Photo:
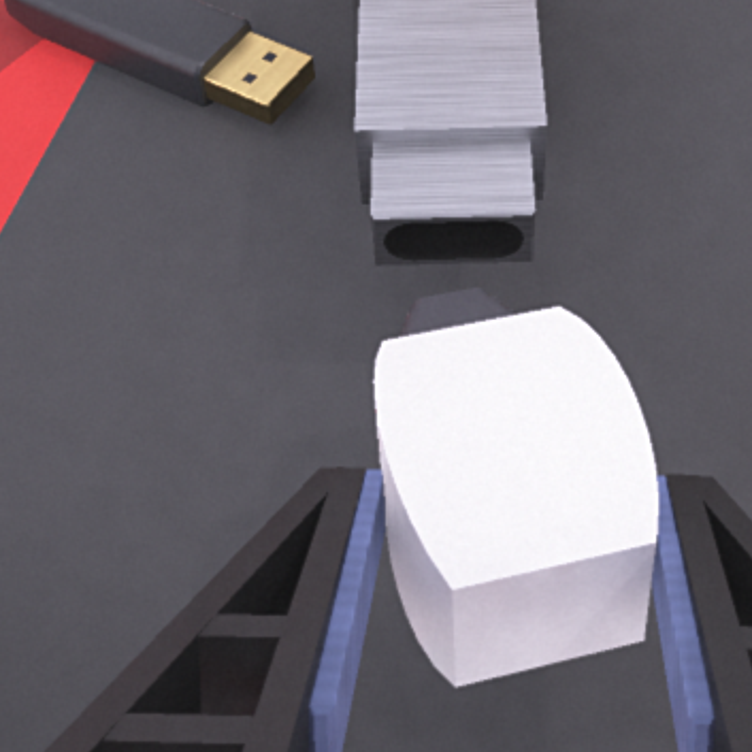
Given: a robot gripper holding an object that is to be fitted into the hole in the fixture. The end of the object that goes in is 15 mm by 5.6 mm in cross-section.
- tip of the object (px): [448, 303]
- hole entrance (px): [453, 240]
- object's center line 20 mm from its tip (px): [496, 445]
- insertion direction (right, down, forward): [-0.04, -0.73, 0.68]
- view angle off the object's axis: 47°
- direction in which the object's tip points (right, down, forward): [-0.26, -0.62, 0.74]
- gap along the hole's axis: 11.2 mm
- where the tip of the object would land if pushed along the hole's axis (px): [447, 224]

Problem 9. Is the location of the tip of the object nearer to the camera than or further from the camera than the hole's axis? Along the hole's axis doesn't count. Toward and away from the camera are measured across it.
nearer

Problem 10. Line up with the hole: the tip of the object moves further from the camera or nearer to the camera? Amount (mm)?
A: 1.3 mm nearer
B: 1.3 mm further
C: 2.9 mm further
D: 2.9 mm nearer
C

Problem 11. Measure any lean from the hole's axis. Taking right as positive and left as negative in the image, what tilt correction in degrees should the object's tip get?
13°

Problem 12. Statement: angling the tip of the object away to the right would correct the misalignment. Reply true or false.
true

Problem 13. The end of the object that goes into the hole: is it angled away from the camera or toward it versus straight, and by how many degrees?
Away from the camera, 7°

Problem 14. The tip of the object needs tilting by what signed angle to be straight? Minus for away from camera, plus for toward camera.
+7°
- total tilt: 14°
